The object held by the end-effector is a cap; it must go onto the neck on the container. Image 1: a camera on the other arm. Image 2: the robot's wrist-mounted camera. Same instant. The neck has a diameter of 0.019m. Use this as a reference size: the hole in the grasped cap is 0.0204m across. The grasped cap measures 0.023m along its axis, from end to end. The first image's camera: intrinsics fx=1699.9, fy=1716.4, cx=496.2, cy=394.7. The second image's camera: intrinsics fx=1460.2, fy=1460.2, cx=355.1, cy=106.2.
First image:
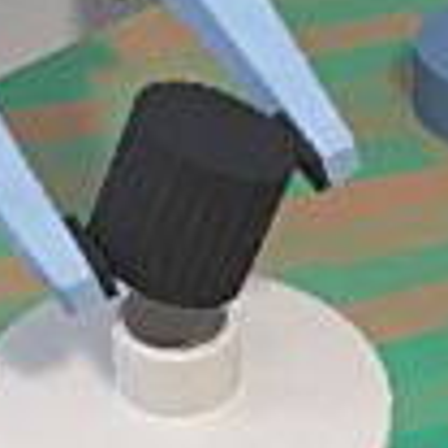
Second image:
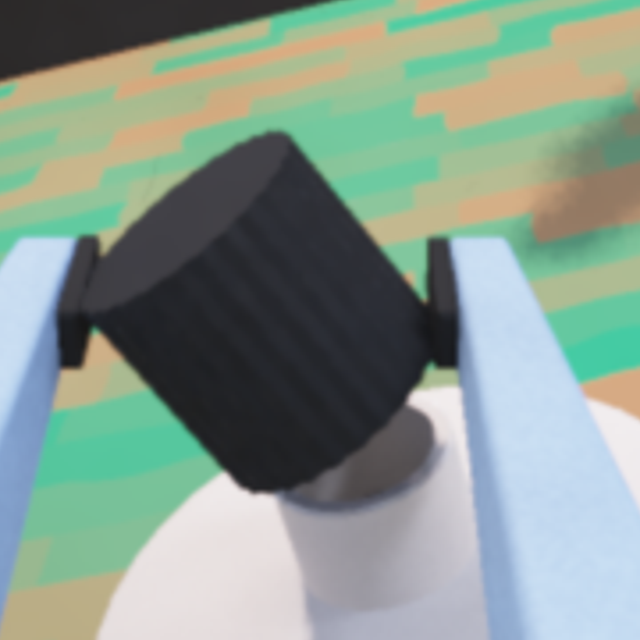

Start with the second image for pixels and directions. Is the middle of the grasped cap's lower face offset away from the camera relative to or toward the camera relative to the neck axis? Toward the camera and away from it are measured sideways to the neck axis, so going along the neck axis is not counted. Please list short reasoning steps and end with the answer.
The second image: leading end at [334, 396], neck at [359, 449]
The first image: leading end at [165, 257], neck at [175, 316]
Let g be the gap along the axis, d the offset away from the second image's camera, and s the offset to the right in the second image
s ≈ -0.7 mm
In the second image it looks 5.3 mm out along the axis: 0.82 g + 0.57 d = 5.3
In the first image it looks 8.8 mm out along the axis: 0.77 g - 0.56 d - 0.32 s = 8.8
Solving: g = 8.7 mm, d = -3.3 mm
Final answer: Toward
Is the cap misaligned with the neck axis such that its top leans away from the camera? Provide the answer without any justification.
Yes
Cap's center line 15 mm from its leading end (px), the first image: [199, 174]
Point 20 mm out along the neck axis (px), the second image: [304, 278]
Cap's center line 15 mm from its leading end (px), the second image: [237, 281]
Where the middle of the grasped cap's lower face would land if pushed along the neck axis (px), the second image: [358, 470]
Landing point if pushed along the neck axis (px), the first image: [168, 303]
